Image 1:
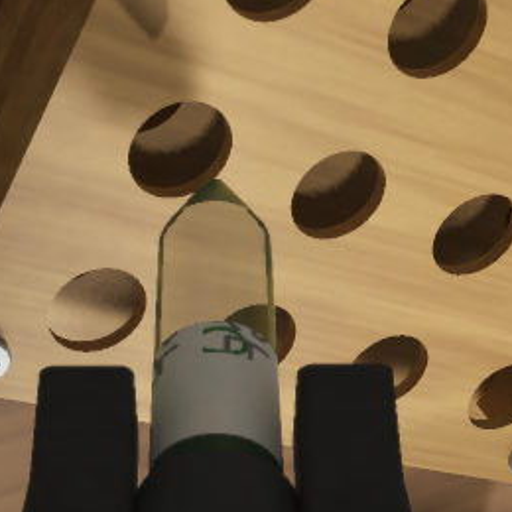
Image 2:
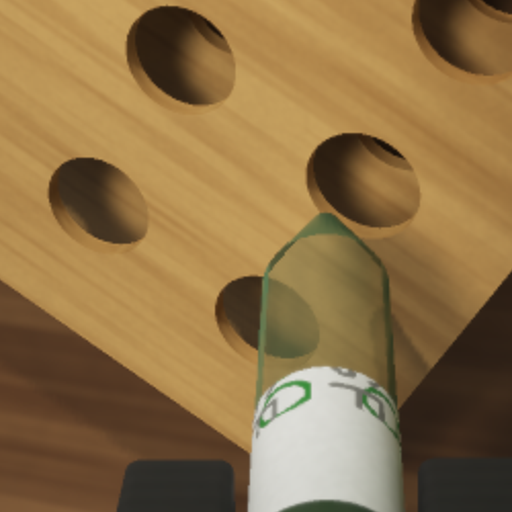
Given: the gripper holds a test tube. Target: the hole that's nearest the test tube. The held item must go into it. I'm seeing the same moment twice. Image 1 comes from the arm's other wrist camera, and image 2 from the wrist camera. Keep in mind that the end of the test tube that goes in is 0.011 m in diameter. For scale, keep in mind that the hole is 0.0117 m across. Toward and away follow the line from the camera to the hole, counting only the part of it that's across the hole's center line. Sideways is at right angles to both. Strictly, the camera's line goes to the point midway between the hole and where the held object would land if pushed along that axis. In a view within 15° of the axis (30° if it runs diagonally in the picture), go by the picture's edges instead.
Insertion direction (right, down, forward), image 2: [0.33, -0.43, 0.84]
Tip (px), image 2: (325,225)
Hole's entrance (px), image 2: (362,186)
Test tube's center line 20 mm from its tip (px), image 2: (326,360)
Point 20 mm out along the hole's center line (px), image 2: (286,301)
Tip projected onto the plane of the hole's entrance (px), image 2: (353,183)
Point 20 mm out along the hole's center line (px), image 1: (249,258)

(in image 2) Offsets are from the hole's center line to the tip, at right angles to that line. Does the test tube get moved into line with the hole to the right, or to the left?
right

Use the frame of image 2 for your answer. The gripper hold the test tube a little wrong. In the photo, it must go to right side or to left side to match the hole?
Right side
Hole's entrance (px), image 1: (180,150)

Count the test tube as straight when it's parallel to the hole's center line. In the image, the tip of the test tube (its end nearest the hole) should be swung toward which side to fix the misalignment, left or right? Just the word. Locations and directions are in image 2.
right

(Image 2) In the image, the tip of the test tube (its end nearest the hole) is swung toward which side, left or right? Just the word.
left
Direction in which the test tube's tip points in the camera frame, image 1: [0.02, -0.69, 0.72]
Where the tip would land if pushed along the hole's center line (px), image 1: (188,150)
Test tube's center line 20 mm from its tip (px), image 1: (215,313)
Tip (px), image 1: (214,190)
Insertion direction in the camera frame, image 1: [-0.33, -0.65, 0.69]
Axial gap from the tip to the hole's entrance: 8 mm
